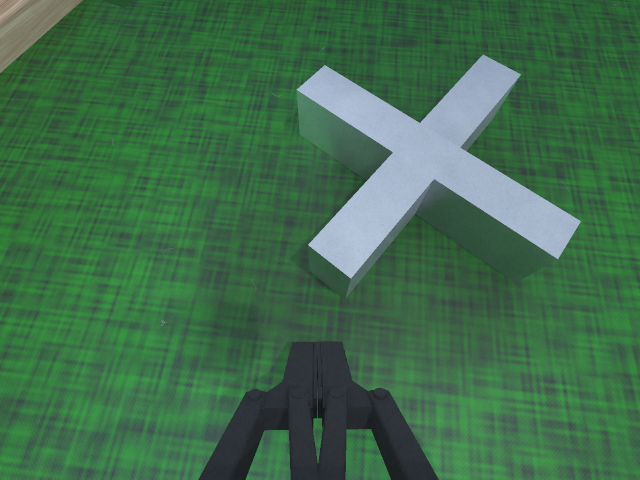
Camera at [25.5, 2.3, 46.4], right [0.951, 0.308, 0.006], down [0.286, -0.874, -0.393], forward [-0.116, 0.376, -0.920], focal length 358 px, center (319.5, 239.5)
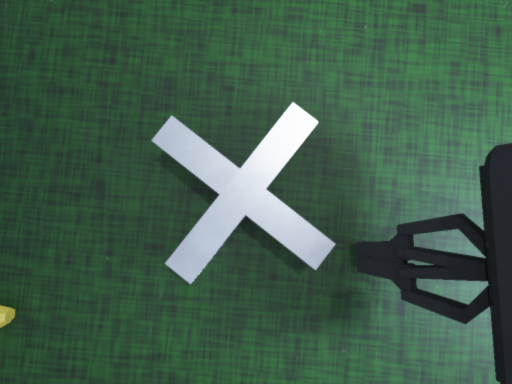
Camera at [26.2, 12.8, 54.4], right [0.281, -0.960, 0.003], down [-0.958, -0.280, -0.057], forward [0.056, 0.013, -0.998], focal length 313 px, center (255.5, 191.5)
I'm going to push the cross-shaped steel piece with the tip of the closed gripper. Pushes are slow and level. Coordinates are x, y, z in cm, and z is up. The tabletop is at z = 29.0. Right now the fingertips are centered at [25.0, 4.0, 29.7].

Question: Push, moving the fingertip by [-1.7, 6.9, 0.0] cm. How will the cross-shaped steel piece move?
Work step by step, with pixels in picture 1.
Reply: The push goes from [317, 350] to [326, 210].
In picture 1, it goes mostly up.
The center of mass is at [417, 170]. Projected to the push's height, it's at [412, 181].
The push's line passes left of the center of mass.
Pushing up, left of the center of mass, turns it clockwise.
Answer: It slides, and turns clockwise by about 20° (seen from above).

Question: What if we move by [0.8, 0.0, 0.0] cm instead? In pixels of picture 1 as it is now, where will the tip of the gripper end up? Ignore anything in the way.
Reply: [334, 356]

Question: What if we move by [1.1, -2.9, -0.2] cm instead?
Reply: [320, 427]

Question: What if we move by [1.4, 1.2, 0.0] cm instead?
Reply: [354, 334]
